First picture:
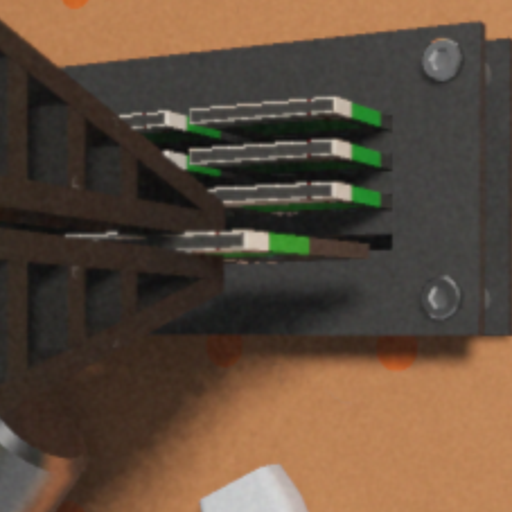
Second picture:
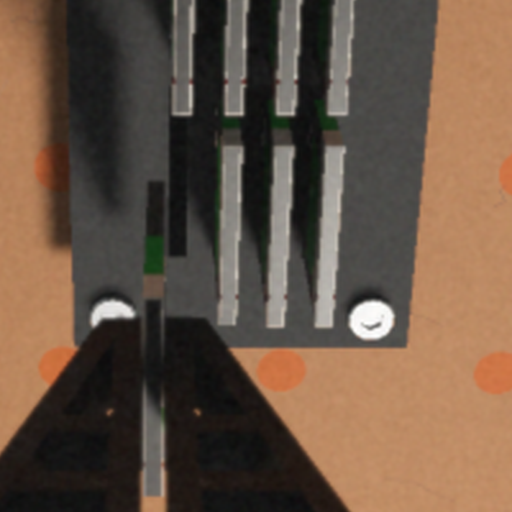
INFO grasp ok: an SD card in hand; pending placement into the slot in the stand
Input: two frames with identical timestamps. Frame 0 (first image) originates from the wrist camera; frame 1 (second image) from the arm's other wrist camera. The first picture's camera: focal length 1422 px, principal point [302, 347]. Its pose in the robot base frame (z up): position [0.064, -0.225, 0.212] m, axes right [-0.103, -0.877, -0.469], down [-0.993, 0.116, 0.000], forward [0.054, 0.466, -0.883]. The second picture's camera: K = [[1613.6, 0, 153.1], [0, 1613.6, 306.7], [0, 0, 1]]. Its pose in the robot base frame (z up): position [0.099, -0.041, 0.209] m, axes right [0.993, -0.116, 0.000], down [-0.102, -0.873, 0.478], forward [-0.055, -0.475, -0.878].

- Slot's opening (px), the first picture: [320, 243]
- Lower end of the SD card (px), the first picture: [295, 254]
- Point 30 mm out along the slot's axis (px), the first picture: [220, 229]
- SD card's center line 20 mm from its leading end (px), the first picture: [217, 248]
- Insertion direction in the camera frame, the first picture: [0.47, 0.00, 0.88]
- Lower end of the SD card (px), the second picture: [156, 271]
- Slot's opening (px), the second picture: [178, 173]
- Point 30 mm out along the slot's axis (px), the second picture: [181, 280]
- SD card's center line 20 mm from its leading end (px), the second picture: [154, 347]
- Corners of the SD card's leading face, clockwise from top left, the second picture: [147, 179], [165, 179], [164, 357], [148, 357]
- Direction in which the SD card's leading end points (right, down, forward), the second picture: [0.01, -0.44, 0.90]
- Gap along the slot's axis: 18 mm
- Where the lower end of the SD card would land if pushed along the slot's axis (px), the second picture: [156, 209]
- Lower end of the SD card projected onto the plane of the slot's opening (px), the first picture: [349, 261]
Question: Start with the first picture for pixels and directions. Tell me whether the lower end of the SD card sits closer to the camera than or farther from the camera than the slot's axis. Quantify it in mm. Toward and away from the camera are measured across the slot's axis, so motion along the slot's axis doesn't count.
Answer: 5 mm closer
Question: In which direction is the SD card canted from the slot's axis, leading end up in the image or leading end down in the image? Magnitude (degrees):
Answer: 1° up
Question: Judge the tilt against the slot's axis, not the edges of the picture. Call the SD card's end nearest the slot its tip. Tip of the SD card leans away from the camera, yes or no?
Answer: No
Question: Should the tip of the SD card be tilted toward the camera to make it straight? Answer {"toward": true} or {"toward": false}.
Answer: {"toward": false}
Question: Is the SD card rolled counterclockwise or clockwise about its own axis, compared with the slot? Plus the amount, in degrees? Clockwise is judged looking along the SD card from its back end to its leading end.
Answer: 0°
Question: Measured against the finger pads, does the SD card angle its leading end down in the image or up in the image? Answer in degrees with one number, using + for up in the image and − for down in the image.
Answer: 1
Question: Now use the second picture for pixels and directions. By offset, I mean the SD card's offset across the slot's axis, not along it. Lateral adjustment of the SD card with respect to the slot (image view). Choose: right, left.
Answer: Right
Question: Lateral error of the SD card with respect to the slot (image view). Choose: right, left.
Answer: Left
